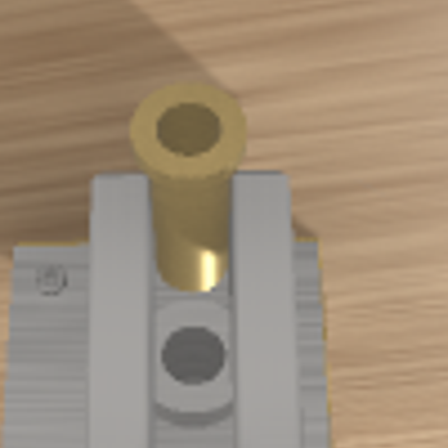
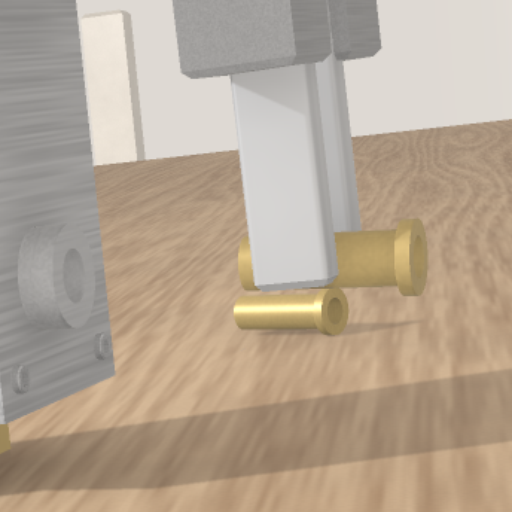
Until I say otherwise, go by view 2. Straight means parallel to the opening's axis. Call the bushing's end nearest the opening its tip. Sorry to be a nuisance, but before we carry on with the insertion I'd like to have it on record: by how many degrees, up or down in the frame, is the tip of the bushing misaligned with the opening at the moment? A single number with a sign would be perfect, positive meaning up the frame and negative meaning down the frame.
+2°
